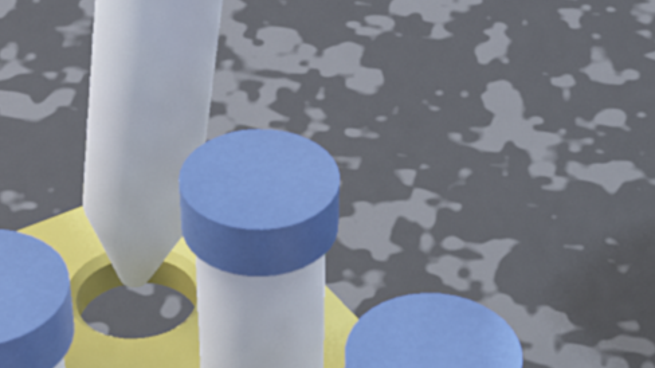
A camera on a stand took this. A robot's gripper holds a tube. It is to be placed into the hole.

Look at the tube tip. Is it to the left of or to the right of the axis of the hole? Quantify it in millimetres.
0 mm
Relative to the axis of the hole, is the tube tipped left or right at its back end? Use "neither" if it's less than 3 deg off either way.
Right
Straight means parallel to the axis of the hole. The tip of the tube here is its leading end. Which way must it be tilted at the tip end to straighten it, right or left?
right
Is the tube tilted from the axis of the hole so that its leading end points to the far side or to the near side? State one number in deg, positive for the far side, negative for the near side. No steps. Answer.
3
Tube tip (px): (134, 277)
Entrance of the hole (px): (136, 291)
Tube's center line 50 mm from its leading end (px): (157, 22)
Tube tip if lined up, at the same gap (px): (135, 273)
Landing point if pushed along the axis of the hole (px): (135, 296)
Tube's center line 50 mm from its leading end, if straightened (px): (114, 12)
